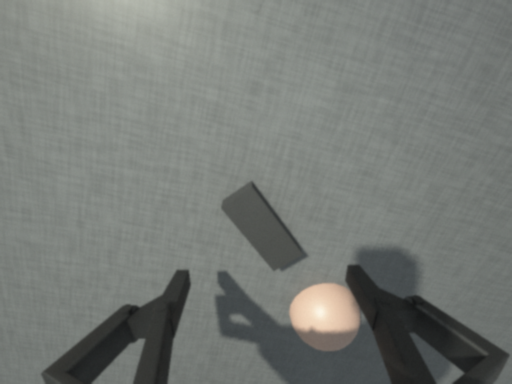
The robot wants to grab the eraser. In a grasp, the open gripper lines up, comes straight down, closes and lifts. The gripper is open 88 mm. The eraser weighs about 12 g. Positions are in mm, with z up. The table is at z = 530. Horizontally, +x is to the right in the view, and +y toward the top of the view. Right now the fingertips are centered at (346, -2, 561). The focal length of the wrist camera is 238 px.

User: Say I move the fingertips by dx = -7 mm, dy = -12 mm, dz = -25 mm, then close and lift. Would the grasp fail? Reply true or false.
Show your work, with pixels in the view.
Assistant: Open fingertips: (189, 267) and (319, 263)
Their height above the table: 6 mm
Way in: clear.
The fingers overlap it by 6 mm from their tips.
They only catch its edge, so the first finger pushes it aside.
Answer: true
